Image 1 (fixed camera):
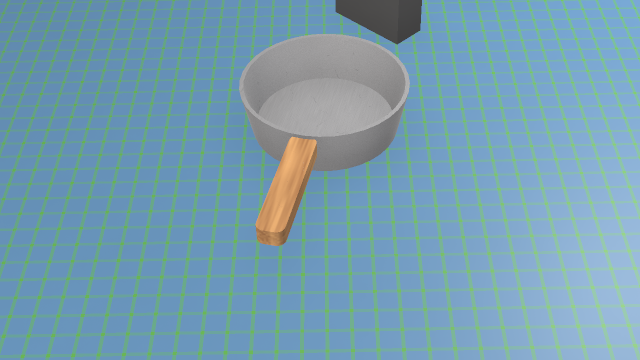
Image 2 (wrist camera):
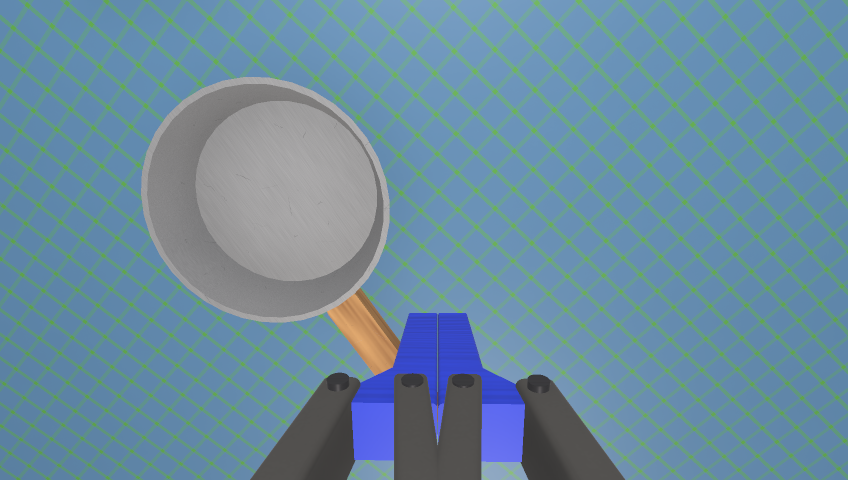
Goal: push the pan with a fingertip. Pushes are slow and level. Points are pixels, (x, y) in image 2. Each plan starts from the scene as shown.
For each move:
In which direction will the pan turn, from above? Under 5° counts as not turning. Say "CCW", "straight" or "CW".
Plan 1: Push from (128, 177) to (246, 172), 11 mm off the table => CW
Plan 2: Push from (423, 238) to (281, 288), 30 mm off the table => CW
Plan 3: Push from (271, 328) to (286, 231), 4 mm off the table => straight
